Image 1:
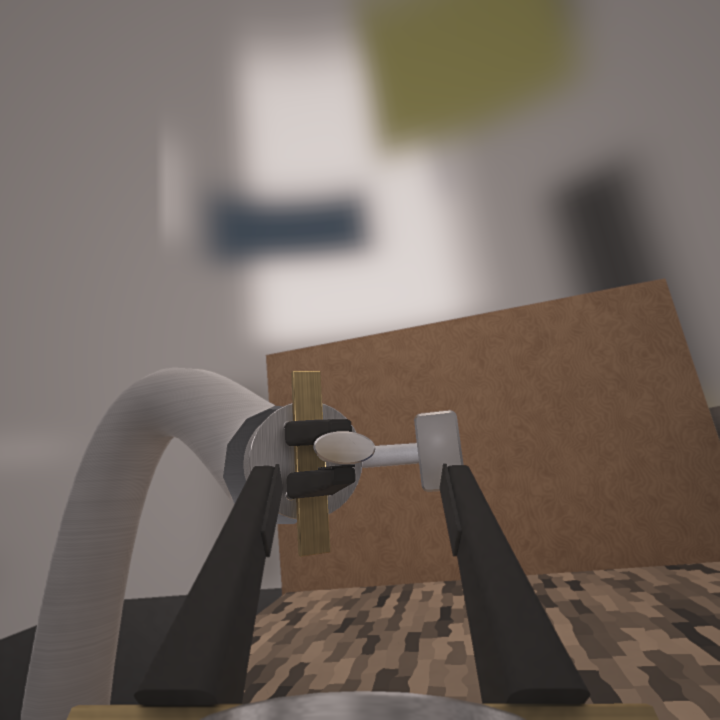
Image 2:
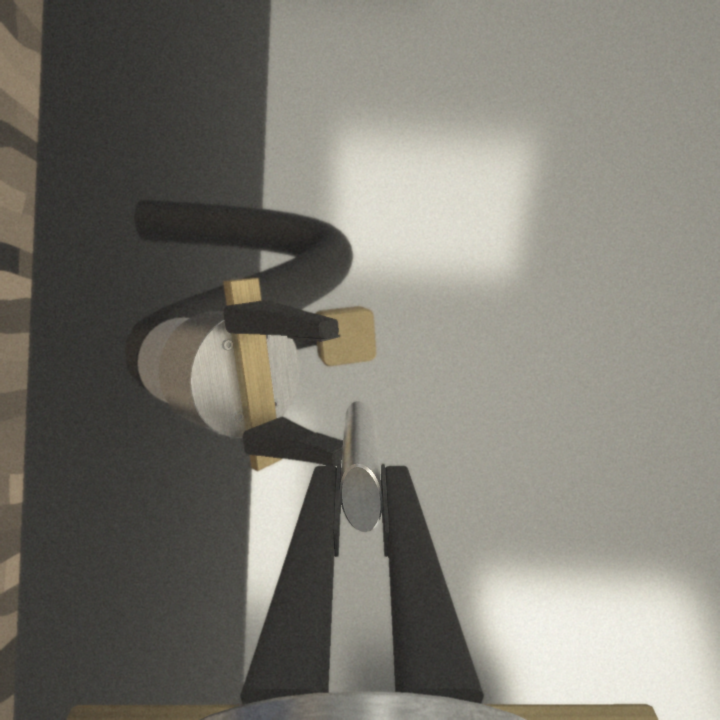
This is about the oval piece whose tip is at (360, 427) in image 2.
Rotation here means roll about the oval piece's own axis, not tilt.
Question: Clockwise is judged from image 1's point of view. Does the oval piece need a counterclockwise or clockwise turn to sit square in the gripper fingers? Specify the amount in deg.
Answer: 7° counterclockwise
